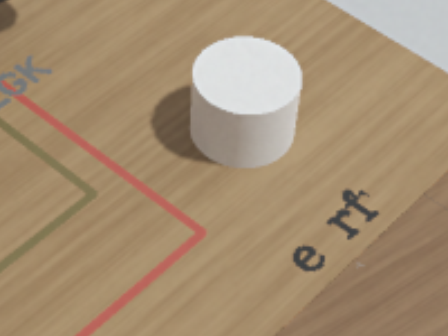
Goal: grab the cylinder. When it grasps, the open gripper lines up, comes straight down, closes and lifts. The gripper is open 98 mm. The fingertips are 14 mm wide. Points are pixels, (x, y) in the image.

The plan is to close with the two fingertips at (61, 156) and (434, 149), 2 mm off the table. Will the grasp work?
Yes.
